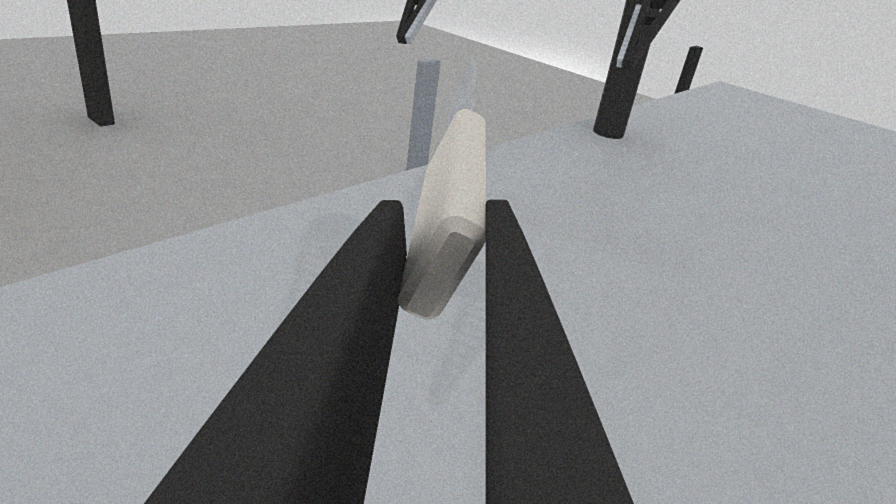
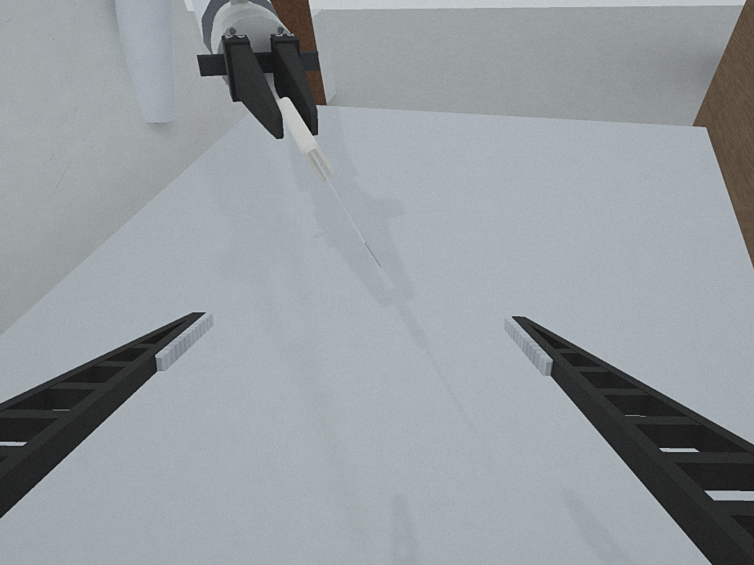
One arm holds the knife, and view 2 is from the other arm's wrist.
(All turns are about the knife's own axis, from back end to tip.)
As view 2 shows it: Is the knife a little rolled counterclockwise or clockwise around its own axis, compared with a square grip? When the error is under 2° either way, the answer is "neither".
Counterclockwise
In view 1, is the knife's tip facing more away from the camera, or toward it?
Away
